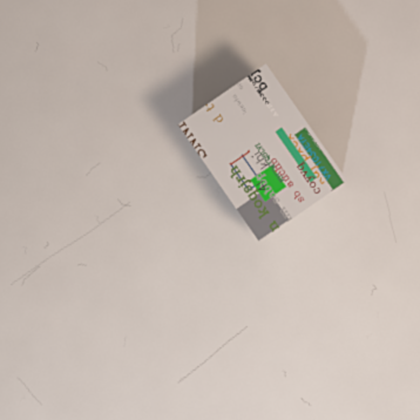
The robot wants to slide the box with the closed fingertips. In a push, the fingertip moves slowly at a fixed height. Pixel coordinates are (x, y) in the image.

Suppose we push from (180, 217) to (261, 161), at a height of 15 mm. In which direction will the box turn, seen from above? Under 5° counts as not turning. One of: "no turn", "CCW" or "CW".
no turn
